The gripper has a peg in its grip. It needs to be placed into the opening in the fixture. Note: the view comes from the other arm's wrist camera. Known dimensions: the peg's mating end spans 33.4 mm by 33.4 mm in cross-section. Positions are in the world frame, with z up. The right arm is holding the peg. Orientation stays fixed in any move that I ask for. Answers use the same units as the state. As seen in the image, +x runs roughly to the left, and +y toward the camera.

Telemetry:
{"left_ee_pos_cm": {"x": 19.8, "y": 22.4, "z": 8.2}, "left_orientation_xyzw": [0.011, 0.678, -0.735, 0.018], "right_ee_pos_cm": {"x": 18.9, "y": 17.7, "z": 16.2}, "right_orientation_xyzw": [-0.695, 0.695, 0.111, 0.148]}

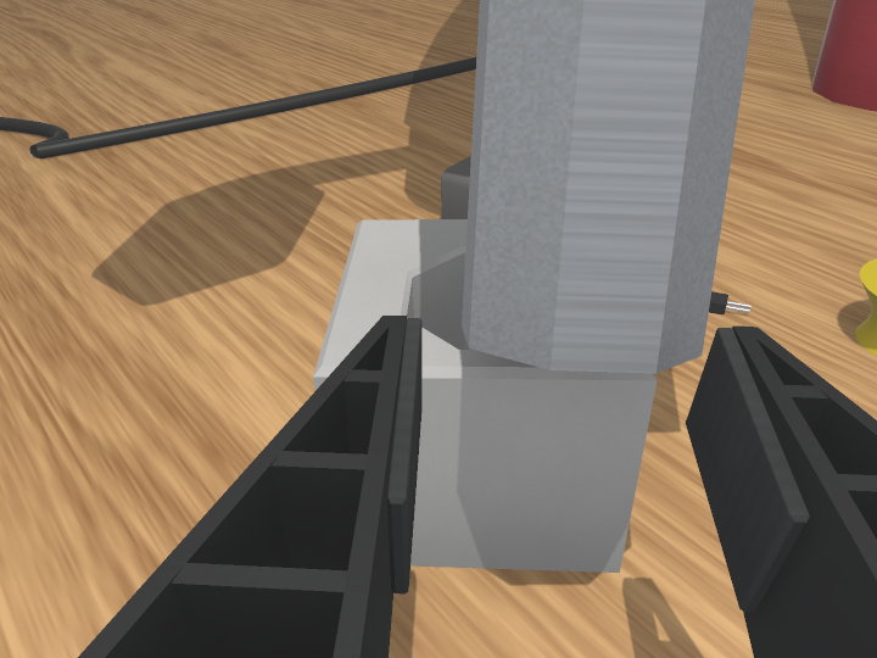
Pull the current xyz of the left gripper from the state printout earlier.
{"x": 19.8, "y": 22.4, "z": 8.2}
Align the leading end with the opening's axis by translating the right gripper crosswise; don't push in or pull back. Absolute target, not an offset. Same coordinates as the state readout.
{"x": 19.9, "y": 15.2, "z": 16.2}
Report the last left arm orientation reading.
[0.011, 0.678, -0.735, 0.018]
